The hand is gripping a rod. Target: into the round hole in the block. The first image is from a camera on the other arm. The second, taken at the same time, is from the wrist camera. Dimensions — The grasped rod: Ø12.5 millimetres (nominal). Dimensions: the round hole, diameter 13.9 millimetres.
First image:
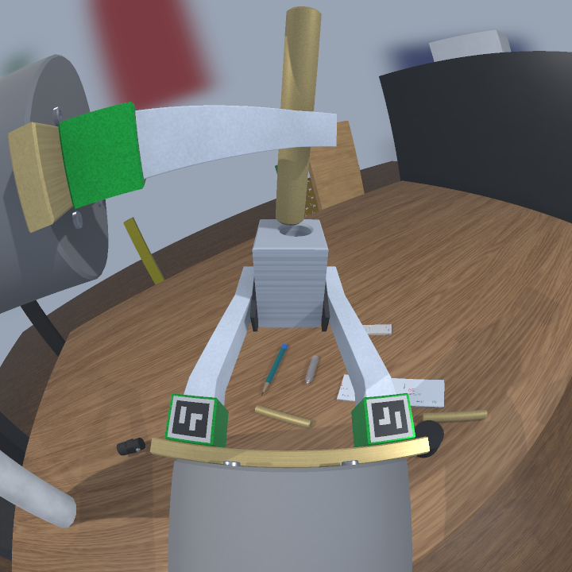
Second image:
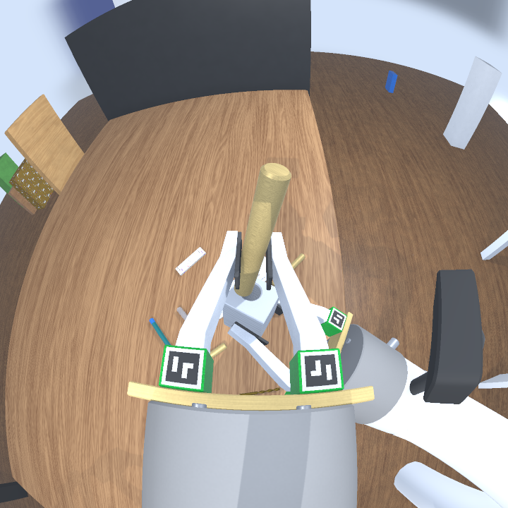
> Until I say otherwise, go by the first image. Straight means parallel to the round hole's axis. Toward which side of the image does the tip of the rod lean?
Left
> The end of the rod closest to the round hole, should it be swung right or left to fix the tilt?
It should be swung right.
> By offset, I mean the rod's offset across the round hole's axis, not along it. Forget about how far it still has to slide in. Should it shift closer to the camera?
Yes
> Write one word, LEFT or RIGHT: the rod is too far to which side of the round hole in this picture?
LEFT
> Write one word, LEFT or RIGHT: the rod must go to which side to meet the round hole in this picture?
RIGHT
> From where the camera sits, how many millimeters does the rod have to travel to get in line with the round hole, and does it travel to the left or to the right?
3 mm, to the right
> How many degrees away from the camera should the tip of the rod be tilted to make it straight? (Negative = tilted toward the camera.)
-5°
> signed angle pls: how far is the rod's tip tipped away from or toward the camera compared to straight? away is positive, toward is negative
+5°
